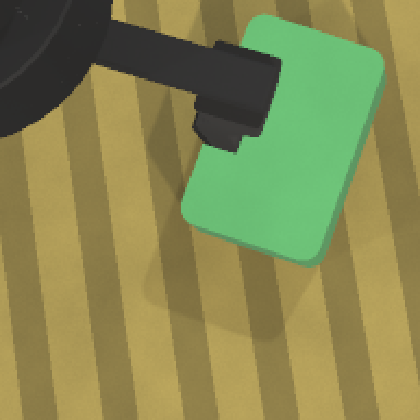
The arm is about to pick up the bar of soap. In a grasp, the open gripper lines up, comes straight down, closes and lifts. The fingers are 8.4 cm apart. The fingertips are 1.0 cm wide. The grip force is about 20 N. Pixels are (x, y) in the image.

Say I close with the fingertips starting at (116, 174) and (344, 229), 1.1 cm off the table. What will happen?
It's held firmly, and lifts cleanly.
